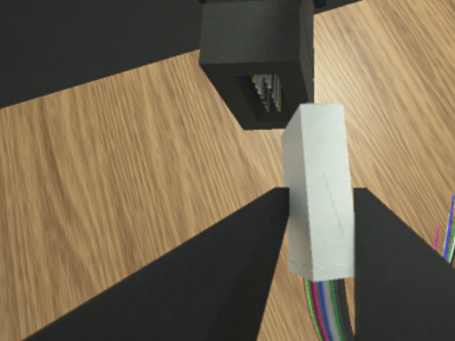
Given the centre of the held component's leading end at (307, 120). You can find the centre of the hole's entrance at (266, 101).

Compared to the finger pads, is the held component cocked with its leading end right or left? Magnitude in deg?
Left, 6°
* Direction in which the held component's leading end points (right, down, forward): [-0.09, -0.98, 0.19]
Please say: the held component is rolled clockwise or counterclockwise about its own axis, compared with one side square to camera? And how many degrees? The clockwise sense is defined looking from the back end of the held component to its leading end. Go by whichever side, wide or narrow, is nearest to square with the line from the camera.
Clockwise, 13°
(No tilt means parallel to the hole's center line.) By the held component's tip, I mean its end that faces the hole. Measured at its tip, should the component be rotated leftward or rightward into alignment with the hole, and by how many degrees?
Rightward, 5°
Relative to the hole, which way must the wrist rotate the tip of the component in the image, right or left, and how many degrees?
Right, 5 degrees
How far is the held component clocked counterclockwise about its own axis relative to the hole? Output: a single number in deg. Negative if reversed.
-17
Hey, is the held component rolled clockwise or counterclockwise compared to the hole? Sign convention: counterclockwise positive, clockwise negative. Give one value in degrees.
-17
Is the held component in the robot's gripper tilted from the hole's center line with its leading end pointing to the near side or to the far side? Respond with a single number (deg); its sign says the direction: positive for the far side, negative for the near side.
-7
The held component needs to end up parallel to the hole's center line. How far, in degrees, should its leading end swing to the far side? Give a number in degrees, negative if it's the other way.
+7
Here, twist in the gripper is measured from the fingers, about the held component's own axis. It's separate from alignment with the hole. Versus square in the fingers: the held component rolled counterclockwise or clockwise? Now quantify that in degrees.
Clockwise, 17°
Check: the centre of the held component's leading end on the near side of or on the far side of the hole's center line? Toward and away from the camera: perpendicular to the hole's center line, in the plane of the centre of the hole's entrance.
Near side
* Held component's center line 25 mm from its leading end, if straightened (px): (308, 251)
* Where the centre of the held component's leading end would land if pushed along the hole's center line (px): (307, 91)
